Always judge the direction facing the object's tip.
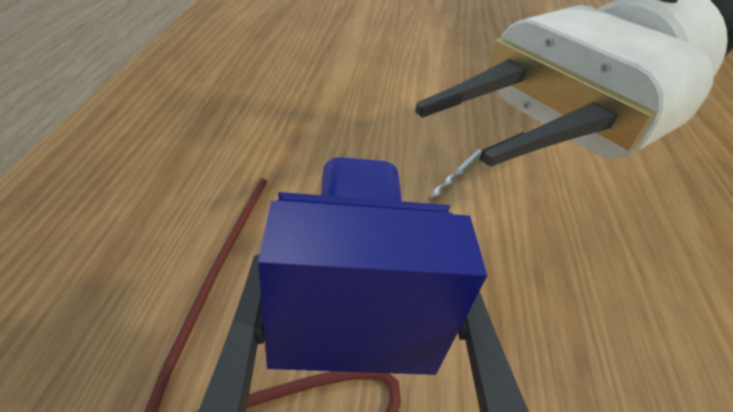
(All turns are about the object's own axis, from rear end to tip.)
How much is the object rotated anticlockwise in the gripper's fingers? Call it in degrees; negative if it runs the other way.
7
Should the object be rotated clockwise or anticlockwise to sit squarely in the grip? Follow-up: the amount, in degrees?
clockwise, 7 deg
